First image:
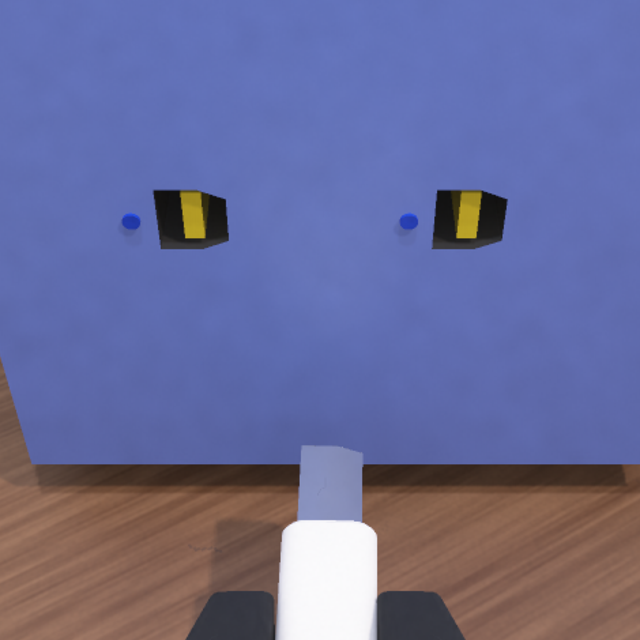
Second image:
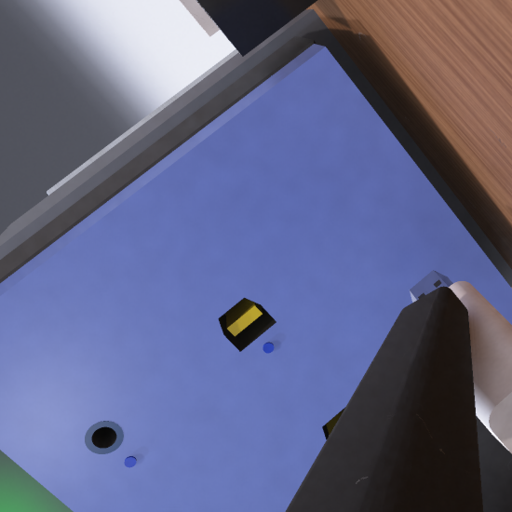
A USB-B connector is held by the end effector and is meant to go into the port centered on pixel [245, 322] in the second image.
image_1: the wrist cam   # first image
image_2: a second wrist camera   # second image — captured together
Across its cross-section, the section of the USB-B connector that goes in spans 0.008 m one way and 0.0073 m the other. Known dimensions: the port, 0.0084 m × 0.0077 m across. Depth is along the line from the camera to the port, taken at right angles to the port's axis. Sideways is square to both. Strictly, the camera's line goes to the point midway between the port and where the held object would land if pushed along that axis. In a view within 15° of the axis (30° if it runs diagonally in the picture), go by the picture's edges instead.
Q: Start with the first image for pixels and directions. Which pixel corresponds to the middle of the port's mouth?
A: [469, 220]

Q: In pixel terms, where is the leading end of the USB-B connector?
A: [332, 465]

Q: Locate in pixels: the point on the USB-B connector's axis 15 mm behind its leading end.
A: [328, 571]

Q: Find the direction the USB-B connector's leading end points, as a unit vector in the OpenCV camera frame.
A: [0.03, -0.71, 0.70]

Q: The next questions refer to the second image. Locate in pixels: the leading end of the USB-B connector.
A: [432, 293]

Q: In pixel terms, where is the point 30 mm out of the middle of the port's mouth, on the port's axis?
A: [254, 396]

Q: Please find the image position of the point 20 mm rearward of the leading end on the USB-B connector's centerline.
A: [468, 337]

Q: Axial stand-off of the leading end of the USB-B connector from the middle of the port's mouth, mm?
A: 11 mm

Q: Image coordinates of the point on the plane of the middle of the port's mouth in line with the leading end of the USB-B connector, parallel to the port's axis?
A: [417, 275]

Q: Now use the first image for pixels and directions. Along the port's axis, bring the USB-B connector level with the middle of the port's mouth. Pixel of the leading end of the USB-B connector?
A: [331, 400]

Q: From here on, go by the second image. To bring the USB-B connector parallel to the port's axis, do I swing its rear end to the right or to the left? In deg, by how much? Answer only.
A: 0.6 degrees left

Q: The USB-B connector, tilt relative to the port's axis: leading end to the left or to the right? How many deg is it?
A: 0.6 degrees left

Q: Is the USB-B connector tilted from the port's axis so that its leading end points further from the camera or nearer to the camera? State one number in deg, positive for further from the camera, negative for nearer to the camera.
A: -1.5

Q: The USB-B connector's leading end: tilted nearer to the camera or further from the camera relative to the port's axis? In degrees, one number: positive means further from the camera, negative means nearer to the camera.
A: -1.5

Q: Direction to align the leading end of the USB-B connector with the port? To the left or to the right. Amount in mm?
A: 33 mm left

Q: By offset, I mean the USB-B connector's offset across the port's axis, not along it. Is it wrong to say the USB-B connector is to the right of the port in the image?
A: No
